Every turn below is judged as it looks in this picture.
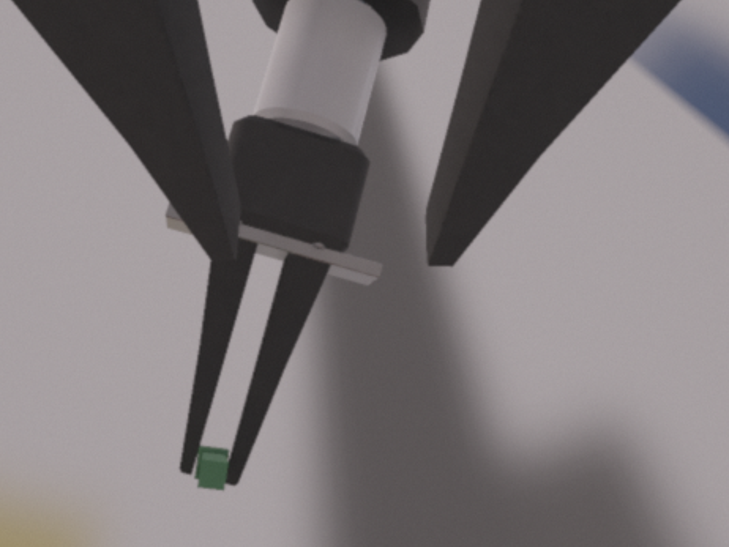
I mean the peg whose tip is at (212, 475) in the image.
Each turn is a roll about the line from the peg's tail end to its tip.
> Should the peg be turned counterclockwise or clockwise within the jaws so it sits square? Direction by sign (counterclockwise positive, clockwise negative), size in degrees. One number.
-7

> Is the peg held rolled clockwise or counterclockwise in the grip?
counterclockwise
